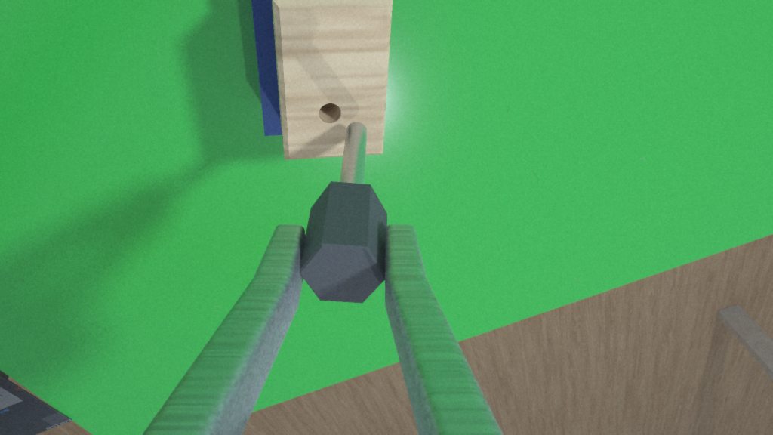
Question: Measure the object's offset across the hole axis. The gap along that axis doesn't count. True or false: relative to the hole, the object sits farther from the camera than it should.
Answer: True

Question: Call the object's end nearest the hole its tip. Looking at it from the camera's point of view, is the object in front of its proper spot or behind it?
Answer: behind

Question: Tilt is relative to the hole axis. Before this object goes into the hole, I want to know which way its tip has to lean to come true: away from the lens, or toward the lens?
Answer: Toward the lens

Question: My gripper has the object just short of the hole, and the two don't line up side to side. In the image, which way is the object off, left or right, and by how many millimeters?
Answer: Right, 7 mm

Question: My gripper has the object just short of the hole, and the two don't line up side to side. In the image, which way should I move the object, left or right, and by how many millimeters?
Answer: Left, 7 mm

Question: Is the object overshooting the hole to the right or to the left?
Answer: right

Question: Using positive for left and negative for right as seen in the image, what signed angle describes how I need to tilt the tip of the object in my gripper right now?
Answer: 11°
